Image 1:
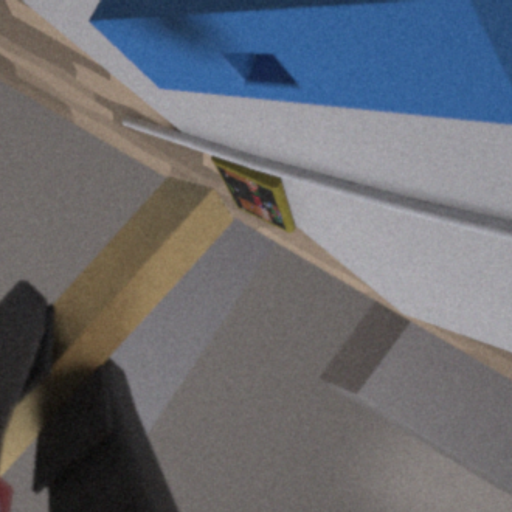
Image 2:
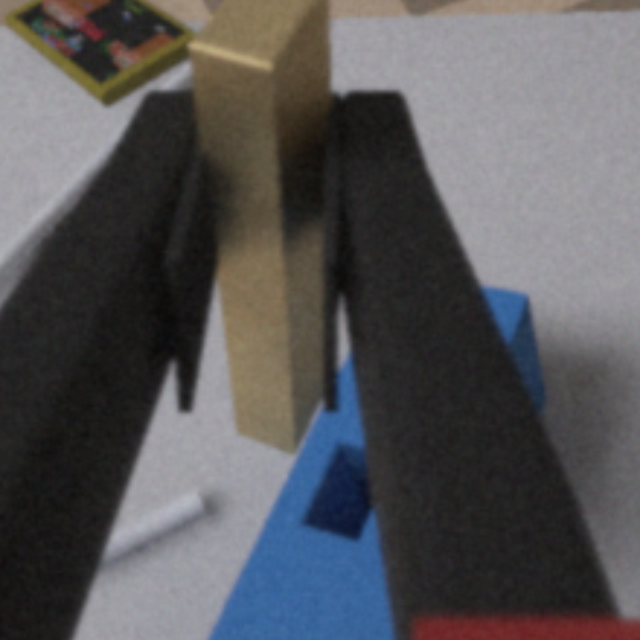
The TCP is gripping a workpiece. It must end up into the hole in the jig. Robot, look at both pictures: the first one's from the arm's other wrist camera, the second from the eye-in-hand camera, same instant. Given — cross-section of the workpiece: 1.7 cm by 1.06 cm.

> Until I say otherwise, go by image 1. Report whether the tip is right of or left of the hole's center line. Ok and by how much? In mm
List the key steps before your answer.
Tip at [201, 196], hole at [257, 70]
Gap along the axis ≈ 30.4 mm
Pushed straight in, it lands at [276, 78]
Its miss has a component of 20.8 px right
Scale that way ≈ 4.36 px/mm
Offset = 20.8 / 4.36 = 4.8 mm
So: 4.8 mm right

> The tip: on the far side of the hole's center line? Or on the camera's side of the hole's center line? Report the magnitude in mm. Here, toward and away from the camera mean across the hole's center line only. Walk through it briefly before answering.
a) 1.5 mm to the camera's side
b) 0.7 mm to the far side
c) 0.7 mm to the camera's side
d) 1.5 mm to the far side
Image 1: tip at [201, 196], hole at [257, 70]
Image 2: tip at [287, 403], hole at [348, 487]
Let g be the gap along the axis, d the offset away from image 1's camera, and s the offset to the right in image 1
s ≈ 4.8 mm
In image 1 it looks 27.8 mm out along the axis: 0.93 g + 0.36 d - 0.01 s = 27.8
In image 2 it looks 16.3 mm out along the axis: 0.57 g + 0.82 d + 0.03 s = 16.3
Solving: g = 30.5 mm, d = -1.5 mm
So: a

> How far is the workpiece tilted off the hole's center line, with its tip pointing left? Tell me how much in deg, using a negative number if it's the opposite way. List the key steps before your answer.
Tip at [201, 196]
30 mm back along its center line: [115, 290]
If it were straight, that would be at [132, 304]
The difference has a component of 21.2 px left
At about 4.11 px/mm, that's 21.2 / 4.11 = 5.2 mm
Its back end leans asin(5.2 / 30) = 10° that way, so its tip points right
So: -10

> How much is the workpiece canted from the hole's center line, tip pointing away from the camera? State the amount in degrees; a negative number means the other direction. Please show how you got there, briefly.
If it were straight, the workpiece would be seen about 79° from end-on
It's seen about 71° from end-on
Its back end leans 79 - 71 = 8° towards the camera, so its tip points away from the camera
So: 8

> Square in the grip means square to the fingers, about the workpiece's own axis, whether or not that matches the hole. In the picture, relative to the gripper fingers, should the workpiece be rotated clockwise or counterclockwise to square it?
It should be rotated counterclockwise.

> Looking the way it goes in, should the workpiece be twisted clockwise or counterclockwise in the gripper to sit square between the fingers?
It should be twisted counterclockwise in the gripper.

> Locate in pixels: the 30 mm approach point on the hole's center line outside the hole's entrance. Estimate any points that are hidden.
[184, 185]

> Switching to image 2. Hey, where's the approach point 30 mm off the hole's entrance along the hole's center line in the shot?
[312, 387]

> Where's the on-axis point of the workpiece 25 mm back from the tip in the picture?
[281, 314]

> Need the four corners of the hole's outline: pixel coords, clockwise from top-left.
[340, 440], [394, 454], [358, 539], [301, 522]

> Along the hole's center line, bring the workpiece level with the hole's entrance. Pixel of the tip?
[326, 504]
